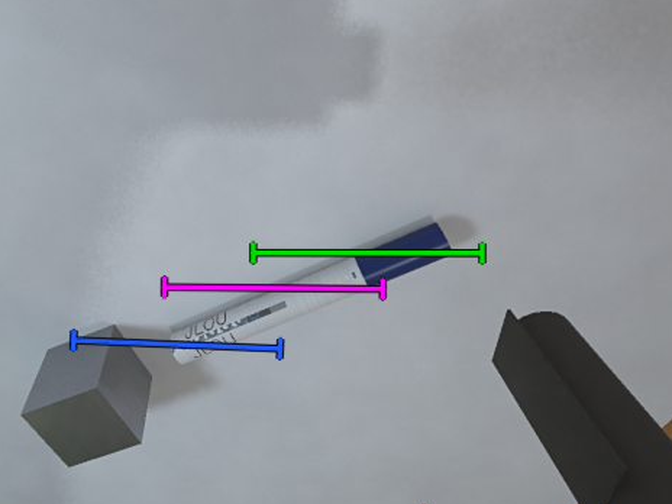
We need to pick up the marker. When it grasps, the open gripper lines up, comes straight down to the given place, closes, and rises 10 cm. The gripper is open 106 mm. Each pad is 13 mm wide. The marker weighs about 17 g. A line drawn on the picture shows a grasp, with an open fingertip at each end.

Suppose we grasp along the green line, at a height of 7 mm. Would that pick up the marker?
Yes.
